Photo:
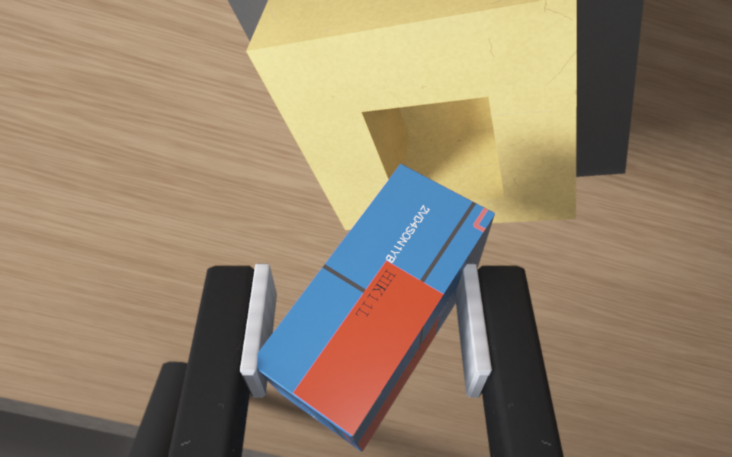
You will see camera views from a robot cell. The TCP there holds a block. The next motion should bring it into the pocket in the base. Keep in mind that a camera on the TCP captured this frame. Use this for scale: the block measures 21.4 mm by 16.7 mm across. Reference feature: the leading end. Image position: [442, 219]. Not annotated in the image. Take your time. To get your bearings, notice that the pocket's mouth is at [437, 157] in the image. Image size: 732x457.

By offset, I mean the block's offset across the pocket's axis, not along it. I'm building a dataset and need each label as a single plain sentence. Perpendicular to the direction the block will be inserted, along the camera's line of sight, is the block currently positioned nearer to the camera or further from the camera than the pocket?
It is positioned nearer to the camera.
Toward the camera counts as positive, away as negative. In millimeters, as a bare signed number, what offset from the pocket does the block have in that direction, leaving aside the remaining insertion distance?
4
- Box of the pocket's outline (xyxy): [361, 96, 504, 204]
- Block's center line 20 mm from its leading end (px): [377, 313]
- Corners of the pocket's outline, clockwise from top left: [361, 111], [488, 96], [504, 197], [398, 204]
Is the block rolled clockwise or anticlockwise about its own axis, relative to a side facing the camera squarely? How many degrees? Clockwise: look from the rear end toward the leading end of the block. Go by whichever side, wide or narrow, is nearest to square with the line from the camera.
12° anticlockwise
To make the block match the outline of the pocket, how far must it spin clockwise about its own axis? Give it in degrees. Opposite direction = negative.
-17
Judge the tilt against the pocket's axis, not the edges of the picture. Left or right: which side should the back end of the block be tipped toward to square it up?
Right
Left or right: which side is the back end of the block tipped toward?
Left
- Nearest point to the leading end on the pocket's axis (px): [429, 230]
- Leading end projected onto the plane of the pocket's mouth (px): [449, 145]
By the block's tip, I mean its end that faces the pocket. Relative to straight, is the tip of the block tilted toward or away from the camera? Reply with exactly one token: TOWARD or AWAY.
TOWARD
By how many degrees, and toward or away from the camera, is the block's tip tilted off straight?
8 degrees, toward the camera.
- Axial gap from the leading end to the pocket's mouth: 17 mm
